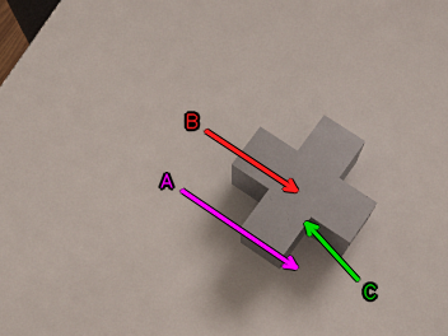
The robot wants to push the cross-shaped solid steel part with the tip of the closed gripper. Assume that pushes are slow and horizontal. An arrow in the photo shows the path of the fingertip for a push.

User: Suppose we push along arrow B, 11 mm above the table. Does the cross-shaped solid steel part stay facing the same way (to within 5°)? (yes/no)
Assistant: yes
